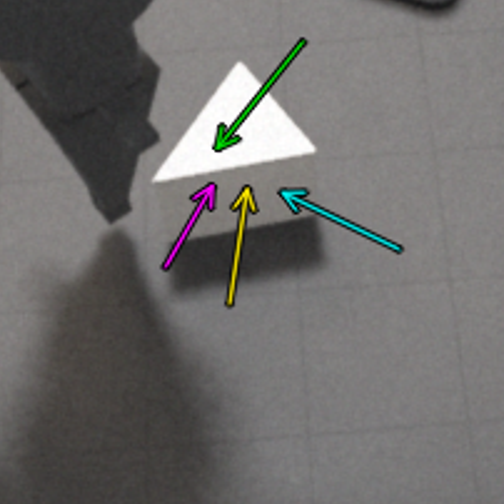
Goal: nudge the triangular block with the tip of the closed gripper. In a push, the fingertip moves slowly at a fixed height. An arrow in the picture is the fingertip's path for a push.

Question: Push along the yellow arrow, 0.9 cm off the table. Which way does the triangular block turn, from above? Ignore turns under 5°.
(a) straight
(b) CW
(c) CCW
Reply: a
